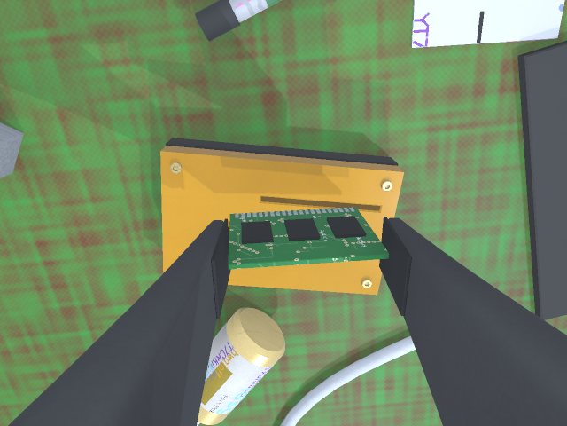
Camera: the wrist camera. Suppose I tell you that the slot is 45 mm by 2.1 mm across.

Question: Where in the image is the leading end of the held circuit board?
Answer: [293, 212]
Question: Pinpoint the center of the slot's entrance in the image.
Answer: [321, 204]
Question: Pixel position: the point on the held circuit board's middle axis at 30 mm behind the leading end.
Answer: [307, 254]
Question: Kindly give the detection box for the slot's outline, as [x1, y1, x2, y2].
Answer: [260, 196, 380, 211]
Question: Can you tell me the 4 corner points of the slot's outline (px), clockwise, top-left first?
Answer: [261, 196], [380, 206], [379, 211], [260, 201]
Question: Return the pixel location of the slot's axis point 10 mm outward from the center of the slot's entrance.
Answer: [324, 214]
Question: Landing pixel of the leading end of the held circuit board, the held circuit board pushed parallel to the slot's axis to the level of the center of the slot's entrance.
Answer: [292, 203]
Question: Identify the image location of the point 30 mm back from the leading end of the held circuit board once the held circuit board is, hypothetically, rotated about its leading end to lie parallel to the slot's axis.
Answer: [299, 253]
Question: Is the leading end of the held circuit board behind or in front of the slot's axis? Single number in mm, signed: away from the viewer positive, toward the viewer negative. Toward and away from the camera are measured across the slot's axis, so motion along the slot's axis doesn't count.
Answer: -2.8
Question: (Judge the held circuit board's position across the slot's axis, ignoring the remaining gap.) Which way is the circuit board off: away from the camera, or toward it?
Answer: toward
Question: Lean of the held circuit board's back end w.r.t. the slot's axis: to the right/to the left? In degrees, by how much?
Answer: Right, 4 degrees
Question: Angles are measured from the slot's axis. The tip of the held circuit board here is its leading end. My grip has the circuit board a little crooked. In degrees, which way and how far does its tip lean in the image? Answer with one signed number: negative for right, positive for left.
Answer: 4°
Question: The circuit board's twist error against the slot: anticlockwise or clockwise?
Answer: The twist error is anticlockwise.
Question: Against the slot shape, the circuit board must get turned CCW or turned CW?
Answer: CW
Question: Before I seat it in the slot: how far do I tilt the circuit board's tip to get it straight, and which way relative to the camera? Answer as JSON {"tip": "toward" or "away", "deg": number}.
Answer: {"tip": "away", "deg": 2}
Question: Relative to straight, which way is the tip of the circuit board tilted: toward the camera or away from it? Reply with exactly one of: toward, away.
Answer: toward
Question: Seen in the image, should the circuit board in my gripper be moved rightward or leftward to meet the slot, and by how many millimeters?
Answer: Rightward, 10.2 mm
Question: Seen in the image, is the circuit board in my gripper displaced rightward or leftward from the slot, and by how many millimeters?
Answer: Leftward, 10.2 mm
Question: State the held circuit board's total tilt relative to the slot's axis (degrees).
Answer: 5 degrees
